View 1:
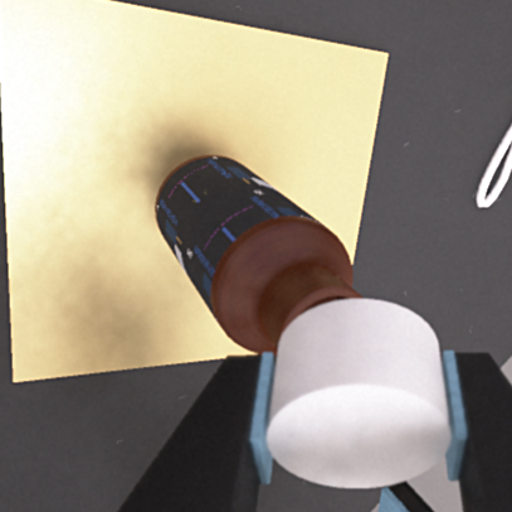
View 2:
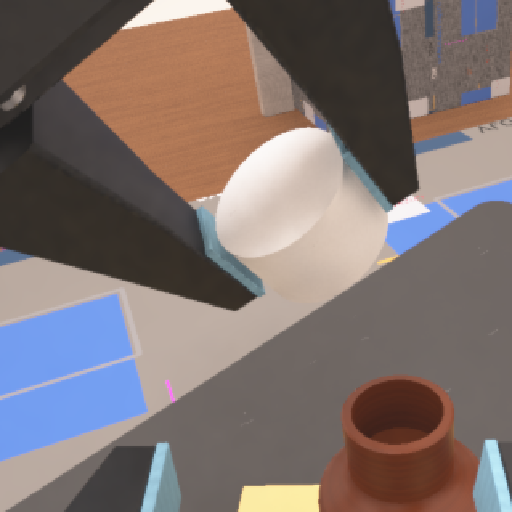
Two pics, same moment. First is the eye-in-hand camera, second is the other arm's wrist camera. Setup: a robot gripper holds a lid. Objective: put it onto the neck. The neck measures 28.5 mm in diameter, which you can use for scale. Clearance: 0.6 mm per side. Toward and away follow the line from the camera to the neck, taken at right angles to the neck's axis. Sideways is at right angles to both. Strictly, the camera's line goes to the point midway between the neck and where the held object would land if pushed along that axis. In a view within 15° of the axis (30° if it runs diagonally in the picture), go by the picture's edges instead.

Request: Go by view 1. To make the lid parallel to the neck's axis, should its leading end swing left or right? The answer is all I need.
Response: left
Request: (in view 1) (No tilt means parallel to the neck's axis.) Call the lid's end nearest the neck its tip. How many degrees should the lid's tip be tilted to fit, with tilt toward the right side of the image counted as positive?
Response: -32°
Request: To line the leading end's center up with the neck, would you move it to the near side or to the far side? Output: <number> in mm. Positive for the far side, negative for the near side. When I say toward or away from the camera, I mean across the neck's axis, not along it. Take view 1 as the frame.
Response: 22.4
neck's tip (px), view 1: x=328, y=333
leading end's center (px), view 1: x=358, y=355
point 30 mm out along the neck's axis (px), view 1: x=381, y=389
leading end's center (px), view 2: x=326, y=242
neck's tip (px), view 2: x=397, y=410
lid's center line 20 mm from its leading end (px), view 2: x=277, y=192
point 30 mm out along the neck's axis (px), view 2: x=389, y=313
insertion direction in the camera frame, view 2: [0.10, 0.78, 0.61]
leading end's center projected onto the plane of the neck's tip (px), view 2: x=343, y=368
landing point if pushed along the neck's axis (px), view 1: x=286, y=280
